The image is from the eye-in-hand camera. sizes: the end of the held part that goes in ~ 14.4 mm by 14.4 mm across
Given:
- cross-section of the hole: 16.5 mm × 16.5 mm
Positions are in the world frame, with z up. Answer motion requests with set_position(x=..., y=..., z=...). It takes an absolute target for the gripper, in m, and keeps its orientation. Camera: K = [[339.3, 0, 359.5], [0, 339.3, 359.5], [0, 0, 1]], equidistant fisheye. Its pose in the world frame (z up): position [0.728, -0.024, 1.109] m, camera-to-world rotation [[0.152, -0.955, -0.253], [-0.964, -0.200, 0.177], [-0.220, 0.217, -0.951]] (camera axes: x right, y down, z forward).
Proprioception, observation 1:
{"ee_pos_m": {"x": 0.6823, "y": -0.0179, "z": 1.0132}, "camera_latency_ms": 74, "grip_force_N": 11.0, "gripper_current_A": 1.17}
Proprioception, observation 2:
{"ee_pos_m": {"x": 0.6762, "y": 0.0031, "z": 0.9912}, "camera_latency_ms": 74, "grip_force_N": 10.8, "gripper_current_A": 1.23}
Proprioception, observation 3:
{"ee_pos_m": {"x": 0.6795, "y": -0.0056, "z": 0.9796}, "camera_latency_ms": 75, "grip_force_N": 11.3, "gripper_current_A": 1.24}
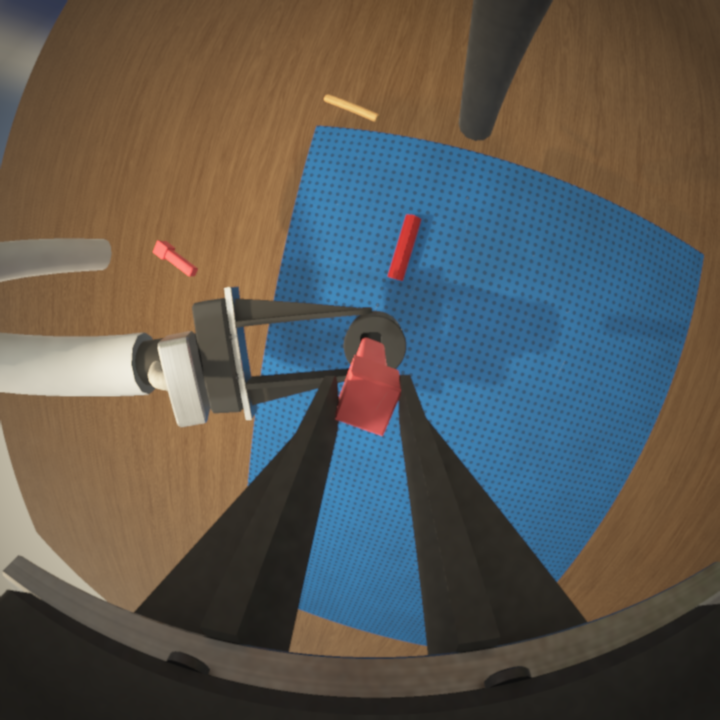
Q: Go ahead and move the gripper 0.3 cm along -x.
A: set_position(x=0.6765, y=-0.0056, z=0.9796)
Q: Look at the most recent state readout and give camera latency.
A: 75 ms
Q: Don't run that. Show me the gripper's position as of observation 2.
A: {"x": 0.6762, "y": 0.0031, "z": 0.9912}
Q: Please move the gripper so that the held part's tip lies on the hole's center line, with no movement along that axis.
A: set_position(x=0.6749, y=-0.0062, z=0.9795)
